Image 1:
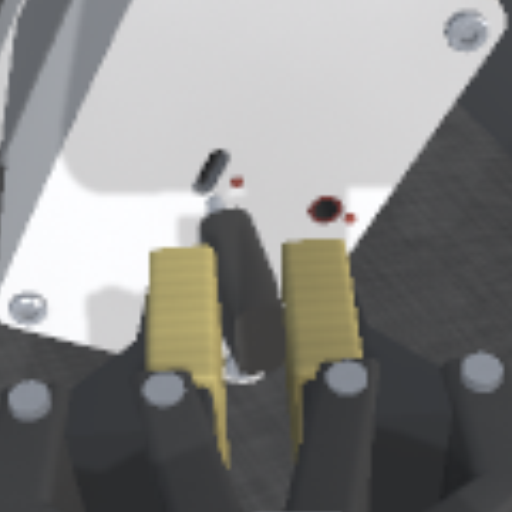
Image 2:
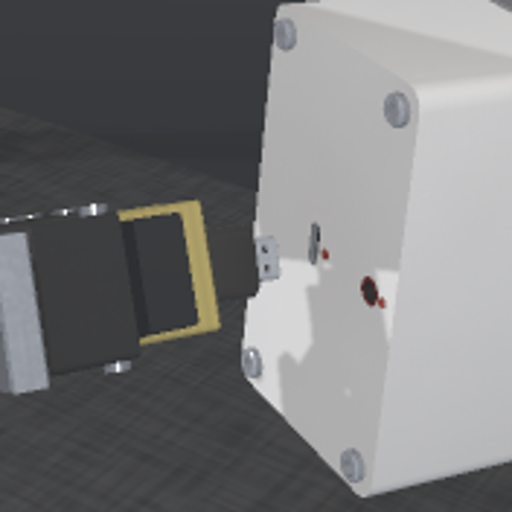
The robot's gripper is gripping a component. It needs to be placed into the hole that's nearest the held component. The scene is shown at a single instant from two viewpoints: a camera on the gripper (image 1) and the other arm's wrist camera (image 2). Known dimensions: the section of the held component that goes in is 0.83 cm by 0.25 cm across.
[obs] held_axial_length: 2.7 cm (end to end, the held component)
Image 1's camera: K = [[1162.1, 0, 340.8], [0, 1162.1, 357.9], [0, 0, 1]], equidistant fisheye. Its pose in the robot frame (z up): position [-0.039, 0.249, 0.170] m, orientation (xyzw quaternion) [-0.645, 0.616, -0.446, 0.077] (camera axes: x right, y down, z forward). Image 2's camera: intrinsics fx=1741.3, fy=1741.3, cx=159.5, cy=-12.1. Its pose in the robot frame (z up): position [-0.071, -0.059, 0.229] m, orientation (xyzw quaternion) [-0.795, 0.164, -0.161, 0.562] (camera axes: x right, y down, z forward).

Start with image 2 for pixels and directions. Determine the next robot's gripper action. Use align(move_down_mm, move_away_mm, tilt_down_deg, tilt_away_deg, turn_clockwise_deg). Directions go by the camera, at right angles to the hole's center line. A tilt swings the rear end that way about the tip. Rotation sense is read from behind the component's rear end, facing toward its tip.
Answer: align(-1.3, -0.2, 2, 8, 28)
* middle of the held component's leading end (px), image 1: (215, 216)
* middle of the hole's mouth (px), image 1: (210, 172)
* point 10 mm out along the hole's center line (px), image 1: (215, 215)
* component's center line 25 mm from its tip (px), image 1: (256, 330)
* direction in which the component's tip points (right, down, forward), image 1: [-0.29, -0.68, 0.67]
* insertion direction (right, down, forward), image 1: [-0.16, -0.73, 0.67]
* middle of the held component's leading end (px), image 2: (275, 257)
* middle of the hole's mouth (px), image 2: (314, 244)
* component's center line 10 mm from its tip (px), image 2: (233, 263)
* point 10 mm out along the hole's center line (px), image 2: (269, 251)
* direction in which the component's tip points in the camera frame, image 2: [0.83, -0.02, 0.56]
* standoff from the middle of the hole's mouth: 8.8 mm
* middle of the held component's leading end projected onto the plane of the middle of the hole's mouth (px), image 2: (314, 250)
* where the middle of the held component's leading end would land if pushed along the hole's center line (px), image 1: (210, 179)
